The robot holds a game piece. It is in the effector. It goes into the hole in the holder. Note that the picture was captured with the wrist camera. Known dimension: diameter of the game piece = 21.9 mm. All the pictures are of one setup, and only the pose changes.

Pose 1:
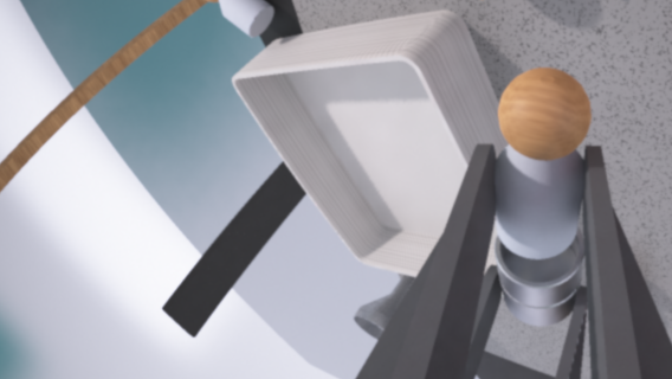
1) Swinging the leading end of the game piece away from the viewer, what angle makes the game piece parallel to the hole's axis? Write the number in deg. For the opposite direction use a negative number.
3.9
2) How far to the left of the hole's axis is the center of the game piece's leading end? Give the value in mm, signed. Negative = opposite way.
0.5
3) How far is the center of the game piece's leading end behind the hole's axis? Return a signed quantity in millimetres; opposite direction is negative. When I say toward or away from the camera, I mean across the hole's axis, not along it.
1.8

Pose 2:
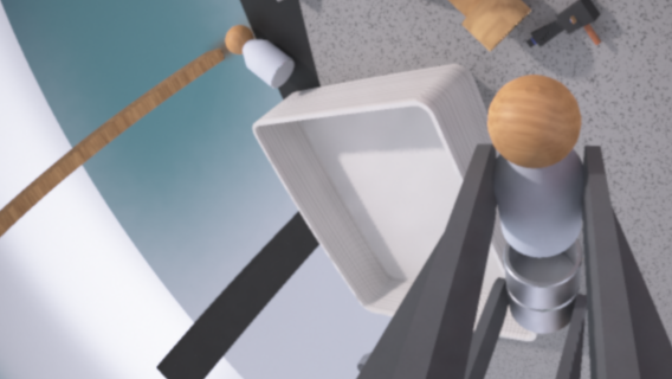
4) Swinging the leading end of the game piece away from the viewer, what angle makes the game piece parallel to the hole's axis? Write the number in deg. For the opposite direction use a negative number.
-8.3
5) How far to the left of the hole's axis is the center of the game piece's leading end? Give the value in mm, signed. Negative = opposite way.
0.3
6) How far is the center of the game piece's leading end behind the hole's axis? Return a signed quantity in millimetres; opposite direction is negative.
-9.3

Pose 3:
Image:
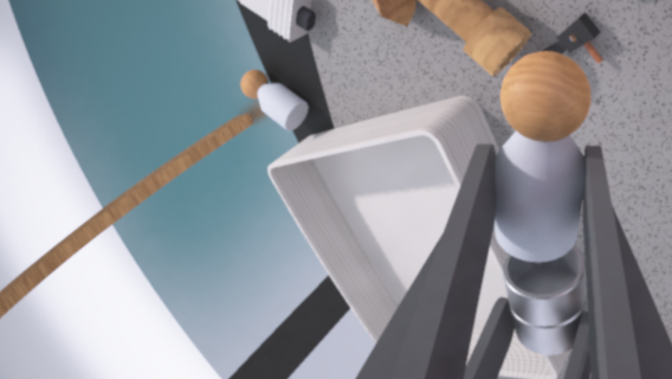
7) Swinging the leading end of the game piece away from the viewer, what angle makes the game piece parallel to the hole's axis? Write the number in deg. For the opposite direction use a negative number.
-1.2
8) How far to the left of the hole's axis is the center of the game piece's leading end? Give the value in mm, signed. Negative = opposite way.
0.9
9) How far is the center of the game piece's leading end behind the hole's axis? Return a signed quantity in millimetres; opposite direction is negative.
-8.8

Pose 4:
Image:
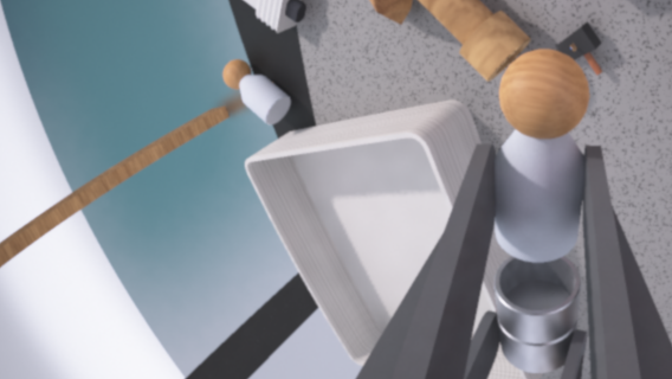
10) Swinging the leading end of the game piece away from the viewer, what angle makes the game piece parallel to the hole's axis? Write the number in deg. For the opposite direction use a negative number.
-0.3
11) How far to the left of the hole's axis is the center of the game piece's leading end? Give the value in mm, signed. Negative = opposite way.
-0.1
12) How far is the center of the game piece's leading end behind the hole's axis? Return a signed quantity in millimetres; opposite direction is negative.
-1.8

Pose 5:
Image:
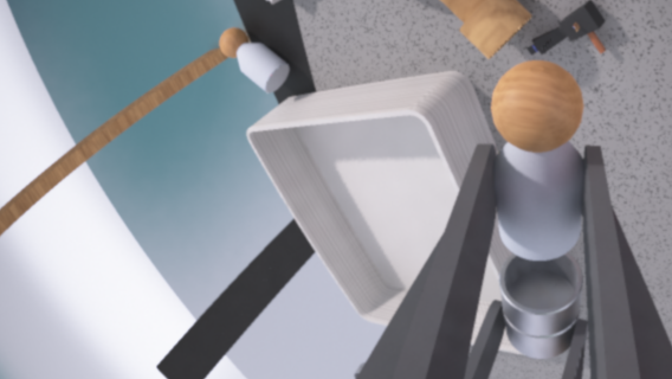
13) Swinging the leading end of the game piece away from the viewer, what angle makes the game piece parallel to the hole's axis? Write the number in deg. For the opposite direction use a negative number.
0.0
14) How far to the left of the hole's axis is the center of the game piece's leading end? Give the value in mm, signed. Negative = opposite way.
0.0
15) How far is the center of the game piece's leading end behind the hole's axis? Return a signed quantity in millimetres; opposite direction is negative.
0.0

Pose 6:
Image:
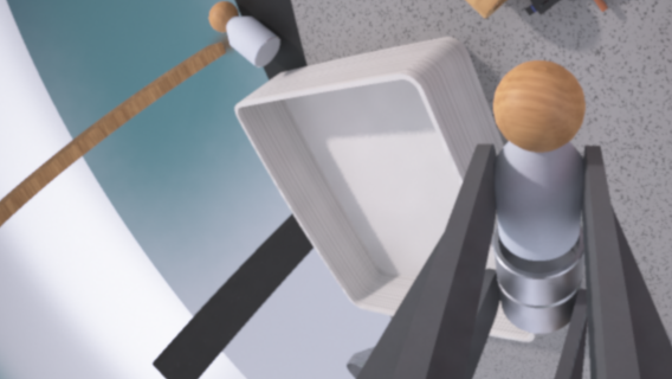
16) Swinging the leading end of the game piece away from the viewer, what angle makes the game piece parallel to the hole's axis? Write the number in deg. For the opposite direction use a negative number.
0.0
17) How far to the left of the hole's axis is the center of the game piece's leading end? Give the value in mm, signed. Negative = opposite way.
-0.1
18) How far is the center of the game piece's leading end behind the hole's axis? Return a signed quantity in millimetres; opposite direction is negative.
-0.1

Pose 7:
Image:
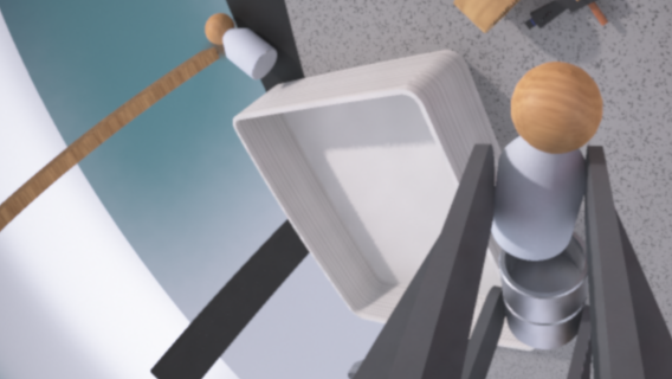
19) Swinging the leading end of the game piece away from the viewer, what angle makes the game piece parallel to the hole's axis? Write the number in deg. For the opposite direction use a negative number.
-0.5
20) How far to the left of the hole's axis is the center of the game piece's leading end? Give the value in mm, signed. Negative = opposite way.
3.4
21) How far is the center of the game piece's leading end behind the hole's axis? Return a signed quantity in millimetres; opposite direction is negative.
3.4

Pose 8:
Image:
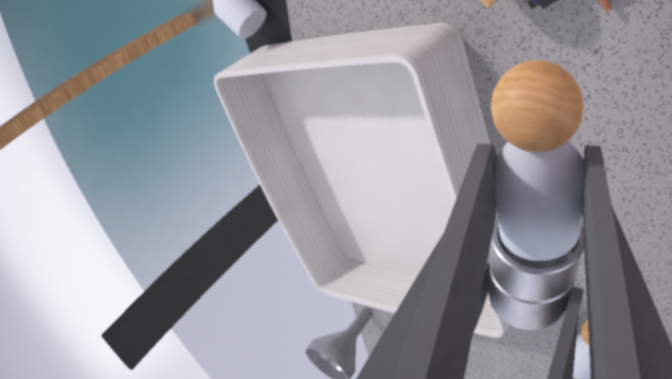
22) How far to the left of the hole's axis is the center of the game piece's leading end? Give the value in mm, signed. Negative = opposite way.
-0.2
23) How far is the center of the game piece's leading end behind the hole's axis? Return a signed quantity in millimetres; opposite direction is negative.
0.0
